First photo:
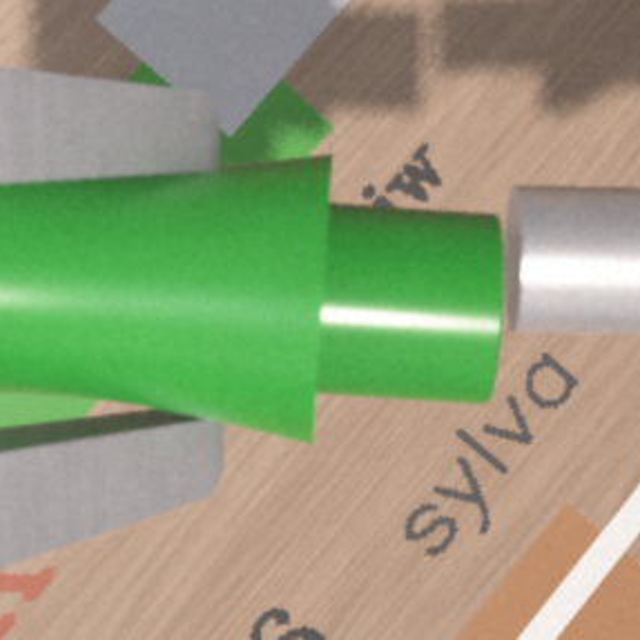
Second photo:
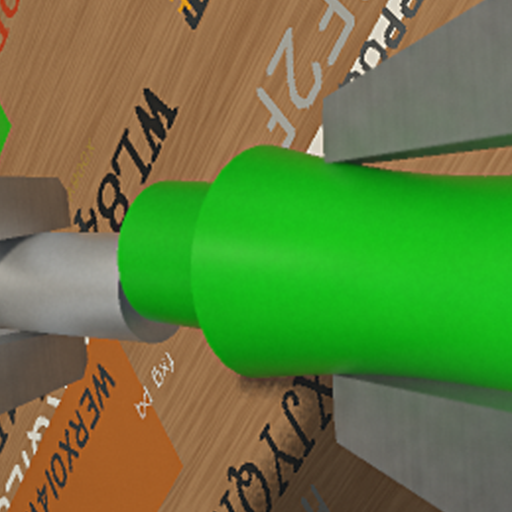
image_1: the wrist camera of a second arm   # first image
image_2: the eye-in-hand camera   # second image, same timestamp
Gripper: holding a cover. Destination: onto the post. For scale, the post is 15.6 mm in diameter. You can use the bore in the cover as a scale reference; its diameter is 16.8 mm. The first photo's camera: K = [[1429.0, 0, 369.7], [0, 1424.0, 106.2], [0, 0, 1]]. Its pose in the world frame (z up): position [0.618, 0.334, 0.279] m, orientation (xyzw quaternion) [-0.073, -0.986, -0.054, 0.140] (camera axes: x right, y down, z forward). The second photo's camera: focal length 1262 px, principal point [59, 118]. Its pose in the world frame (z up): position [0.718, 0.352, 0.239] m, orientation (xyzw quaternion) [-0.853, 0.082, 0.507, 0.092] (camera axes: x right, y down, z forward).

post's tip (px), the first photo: [513, 258]
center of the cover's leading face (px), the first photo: [491, 308]
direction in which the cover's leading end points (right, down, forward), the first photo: [1.00, 0.07, 0.02]
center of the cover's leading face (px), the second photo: [165, 251]
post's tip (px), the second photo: [155, 288]
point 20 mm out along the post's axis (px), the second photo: [269, 294]
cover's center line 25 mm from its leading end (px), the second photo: [312, 265]
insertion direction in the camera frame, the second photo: [-0.69, 0.06, 0.72]
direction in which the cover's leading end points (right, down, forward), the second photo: [-0.69, 0.01, 0.73]
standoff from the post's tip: 2 mm
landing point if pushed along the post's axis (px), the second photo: [153, 250]
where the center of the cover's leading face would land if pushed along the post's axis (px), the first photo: [512, 308]
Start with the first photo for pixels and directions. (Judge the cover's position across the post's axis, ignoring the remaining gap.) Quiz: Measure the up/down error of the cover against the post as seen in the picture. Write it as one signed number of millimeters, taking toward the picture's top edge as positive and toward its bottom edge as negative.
-5 mm
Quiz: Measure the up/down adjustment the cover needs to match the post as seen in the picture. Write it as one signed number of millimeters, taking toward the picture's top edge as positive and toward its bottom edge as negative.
+5 mm
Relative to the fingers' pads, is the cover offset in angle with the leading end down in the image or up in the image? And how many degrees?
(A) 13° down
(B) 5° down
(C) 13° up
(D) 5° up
B
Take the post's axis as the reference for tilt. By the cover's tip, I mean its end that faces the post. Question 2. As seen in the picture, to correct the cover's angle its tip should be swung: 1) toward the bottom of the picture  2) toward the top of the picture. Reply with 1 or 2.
2
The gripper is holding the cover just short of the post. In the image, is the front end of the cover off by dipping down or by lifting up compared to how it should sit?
down
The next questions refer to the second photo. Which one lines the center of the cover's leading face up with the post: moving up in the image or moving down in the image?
down
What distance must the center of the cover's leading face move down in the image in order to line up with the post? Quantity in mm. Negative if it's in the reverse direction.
+5
